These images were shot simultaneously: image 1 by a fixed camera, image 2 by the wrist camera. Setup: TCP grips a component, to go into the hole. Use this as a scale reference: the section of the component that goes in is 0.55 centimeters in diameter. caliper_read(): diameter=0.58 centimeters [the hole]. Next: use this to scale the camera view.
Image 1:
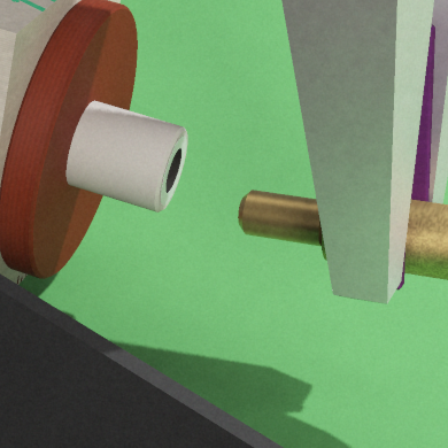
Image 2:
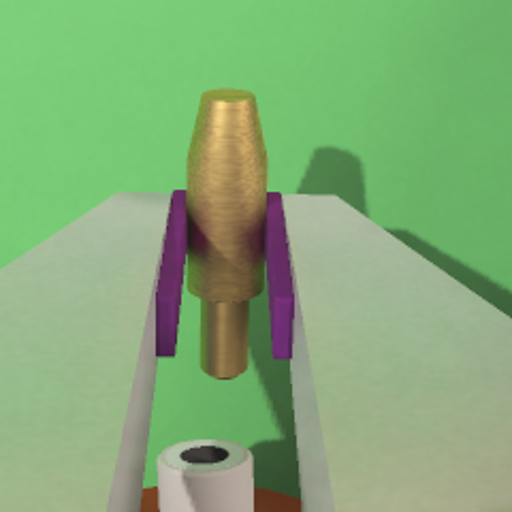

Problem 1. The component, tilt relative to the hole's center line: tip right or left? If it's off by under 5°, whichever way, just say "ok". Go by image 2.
ok
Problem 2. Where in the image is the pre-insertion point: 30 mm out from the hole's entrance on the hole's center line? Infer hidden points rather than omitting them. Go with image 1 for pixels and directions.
(412, 243)
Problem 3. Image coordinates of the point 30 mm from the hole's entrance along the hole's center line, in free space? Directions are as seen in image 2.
(194, 204)
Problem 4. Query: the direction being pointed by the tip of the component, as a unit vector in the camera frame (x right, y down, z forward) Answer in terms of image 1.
[-0.89, -0.12, 0.44]
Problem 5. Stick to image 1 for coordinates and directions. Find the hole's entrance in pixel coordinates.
(173, 170)
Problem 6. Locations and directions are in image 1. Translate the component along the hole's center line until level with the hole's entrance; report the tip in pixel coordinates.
(165, 187)
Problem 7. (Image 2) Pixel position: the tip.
(223, 371)
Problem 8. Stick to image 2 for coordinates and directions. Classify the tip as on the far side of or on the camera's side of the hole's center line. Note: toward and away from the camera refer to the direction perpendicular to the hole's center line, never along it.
far side
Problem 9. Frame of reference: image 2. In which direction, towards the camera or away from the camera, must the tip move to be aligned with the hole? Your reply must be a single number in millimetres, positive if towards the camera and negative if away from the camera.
1.1
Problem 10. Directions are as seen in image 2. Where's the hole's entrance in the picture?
(204, 455)
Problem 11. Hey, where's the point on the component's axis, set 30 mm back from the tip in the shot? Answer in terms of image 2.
(227, 122)
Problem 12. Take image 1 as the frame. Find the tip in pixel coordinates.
(243, 211)
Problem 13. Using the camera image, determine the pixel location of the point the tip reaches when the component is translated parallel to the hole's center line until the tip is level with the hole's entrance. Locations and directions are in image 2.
(226, 450)
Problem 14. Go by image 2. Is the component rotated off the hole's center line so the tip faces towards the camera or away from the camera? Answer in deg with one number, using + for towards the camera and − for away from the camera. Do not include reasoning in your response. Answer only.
-11.0
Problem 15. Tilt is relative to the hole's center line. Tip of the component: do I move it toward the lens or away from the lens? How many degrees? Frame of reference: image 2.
Toward the lens, 11.0°
